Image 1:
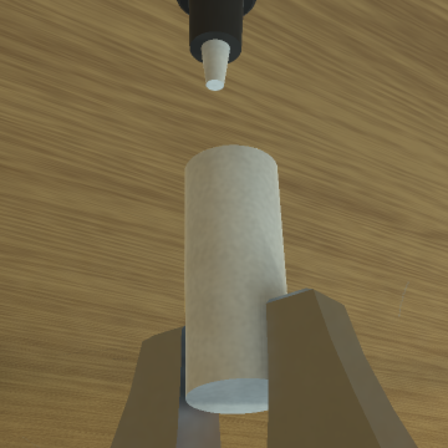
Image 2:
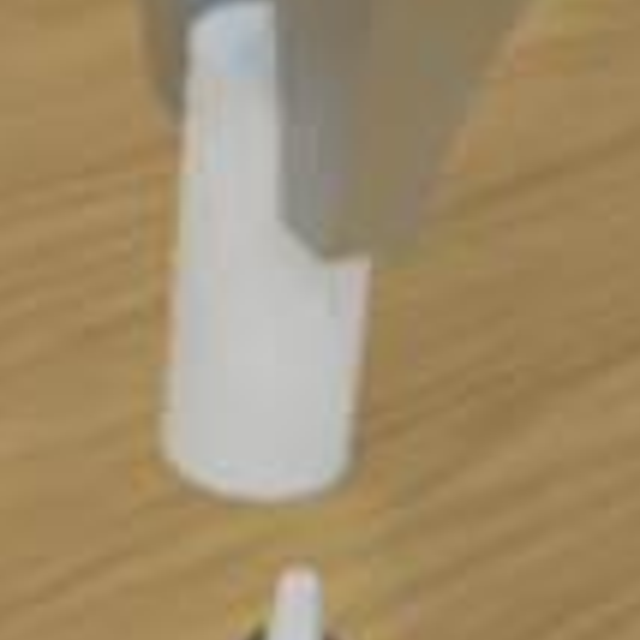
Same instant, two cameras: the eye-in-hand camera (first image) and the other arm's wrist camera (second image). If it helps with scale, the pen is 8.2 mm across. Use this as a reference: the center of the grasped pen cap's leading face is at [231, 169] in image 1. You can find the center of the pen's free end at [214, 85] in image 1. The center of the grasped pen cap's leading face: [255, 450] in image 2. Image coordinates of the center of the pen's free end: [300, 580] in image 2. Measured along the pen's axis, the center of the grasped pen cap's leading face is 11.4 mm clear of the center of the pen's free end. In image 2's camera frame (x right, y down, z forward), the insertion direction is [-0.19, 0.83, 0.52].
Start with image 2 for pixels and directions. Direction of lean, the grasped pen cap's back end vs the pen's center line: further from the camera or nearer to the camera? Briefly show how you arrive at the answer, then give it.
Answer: If it were straight, the grasped pen cap would be seen about 59° from end-on
It's seen about 57° from end-on
Its back end leans 59 - 57 = 2° nearer to the camera, so its leading end points further from the camera
=> Nearer
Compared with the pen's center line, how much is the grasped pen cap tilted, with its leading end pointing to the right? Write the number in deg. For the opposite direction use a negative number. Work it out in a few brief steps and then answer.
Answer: Leading end at [255, 450]
10 mm back along its center line: [267, 325]
If it were straight, that would be at [266, 323]
The difference has a component of 1.0 px to the right
At about 15.26 px/mm, that's 1.0 / 15.26 = 0.1 mm
Its back end leans asin(0.1 / 10) = 1° that way, so its leading end points to the left
=> -1
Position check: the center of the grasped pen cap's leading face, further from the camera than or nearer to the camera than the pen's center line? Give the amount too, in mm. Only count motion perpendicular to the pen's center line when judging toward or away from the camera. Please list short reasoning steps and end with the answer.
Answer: Image 2: leading end at [255, 450], pen at [300, 580]
Image 1: leading end at [231, 169], pen at [214, 85]
Let g be the gap along the axis, d the offset away from image 2's camera, and s the offset to the right in image 2
s ≈ -3.9 mm
In image 2 it looks 8.6 mm out along the axis: 0.84 g + 0.55 d + 0.01 s = 8.6
In image 1 it looks 2.3 mm across the axis (right is positive): -0.98 d - 0.18 s = 2.3
Solving: g = 11.4 mm, d = -1.6 mm
=> Nearer, 1.6 mm
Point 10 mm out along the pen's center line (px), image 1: [214, 145]
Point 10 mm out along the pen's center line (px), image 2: [311, 461]
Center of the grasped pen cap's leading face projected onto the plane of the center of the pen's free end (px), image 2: [243, 587]
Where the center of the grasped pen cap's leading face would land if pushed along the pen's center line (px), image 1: [231, 101]
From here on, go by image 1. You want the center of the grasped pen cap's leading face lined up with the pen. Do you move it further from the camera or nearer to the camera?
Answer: Nearer
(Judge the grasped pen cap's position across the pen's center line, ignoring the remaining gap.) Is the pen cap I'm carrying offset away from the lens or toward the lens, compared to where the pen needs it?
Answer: It's offset away from the lens.
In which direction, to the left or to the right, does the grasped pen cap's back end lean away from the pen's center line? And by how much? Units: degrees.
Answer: Right, 2°
